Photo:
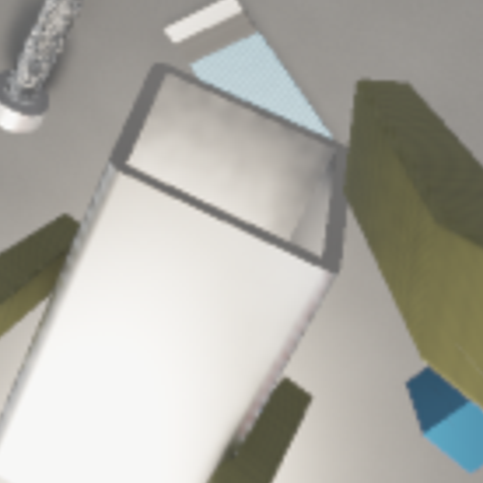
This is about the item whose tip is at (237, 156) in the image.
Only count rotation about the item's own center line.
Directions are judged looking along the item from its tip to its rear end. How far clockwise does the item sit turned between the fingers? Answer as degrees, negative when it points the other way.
-17

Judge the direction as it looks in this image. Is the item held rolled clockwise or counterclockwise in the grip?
Counterclockwise

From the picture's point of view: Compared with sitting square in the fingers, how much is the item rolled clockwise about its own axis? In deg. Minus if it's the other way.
-17

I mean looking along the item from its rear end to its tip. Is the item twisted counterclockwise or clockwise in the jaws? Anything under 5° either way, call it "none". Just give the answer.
Clockwise
